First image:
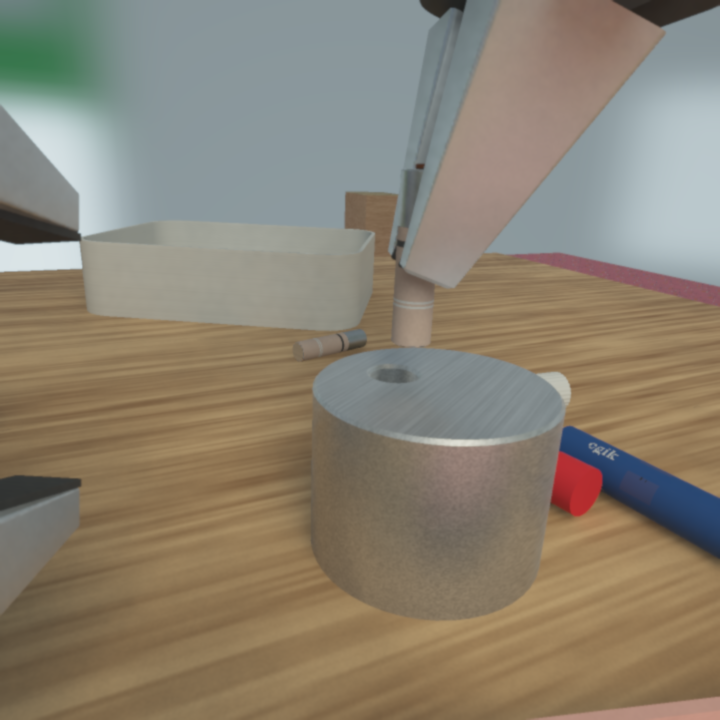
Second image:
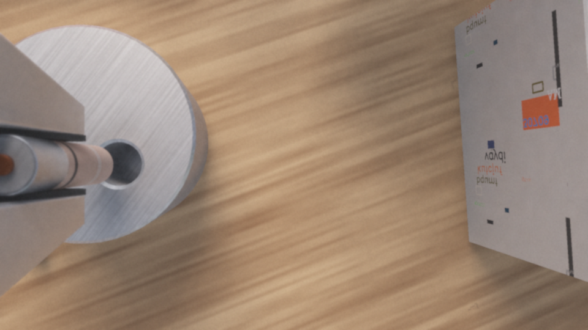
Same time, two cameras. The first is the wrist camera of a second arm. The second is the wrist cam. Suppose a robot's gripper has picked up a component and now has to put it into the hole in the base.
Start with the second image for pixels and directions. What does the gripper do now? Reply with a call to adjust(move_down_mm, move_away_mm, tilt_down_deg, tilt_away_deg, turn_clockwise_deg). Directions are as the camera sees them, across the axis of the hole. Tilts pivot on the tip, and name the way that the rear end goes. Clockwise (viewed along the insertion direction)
adjust(-0.3, -4.0, 0, 0, 0)
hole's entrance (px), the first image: (394, 373)
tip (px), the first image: (410, 342)
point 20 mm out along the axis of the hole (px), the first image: (398, 301)
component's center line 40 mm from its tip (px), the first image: (421, 186)
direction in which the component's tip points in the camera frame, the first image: [-0.04, 0.94, 0.33]
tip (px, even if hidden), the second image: (93, 164)
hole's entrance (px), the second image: (118, 164)
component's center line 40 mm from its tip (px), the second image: (16, 164)
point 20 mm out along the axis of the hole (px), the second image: (94, 163)
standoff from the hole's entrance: 8.7 mm
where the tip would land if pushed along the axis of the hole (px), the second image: (103, 164)
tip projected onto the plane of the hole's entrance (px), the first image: (408, 372)
